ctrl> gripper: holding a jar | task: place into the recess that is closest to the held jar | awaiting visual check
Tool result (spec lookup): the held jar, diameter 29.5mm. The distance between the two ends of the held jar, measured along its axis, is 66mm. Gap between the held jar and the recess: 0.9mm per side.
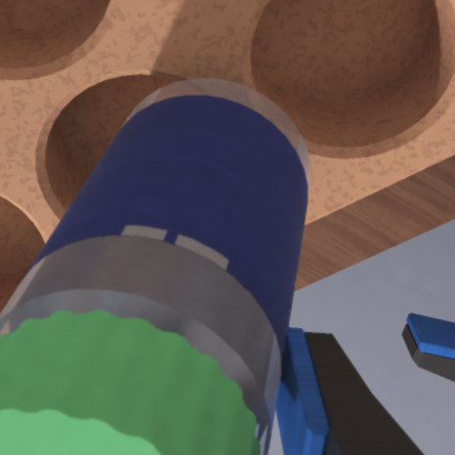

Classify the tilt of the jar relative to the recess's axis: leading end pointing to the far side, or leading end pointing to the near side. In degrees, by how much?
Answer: Far side, 1 degree

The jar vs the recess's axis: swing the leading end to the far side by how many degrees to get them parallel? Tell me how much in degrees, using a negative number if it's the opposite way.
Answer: -1

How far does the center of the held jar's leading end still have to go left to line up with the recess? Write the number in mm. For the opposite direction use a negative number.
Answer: 11.0

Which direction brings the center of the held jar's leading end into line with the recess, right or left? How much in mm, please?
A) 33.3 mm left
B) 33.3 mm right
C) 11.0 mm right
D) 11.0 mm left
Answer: D

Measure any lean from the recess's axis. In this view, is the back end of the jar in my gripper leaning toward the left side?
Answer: Yes

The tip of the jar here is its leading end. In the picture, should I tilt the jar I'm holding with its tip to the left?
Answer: Yes

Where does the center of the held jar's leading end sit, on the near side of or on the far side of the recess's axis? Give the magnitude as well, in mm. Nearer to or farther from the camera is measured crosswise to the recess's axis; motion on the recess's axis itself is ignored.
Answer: Near side, 4.0 mm

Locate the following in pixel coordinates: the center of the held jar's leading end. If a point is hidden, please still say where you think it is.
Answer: (214, 164)

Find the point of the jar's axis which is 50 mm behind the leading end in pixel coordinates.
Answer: (125, 397)

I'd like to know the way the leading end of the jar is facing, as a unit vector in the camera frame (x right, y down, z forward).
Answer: [0.19, -0.46, 0.87]

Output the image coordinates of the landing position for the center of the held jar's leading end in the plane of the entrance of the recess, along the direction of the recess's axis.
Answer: (213, 148)

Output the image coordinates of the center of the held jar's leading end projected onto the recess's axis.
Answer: (141, 185)

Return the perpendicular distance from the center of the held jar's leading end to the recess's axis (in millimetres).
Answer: 11.7 mm
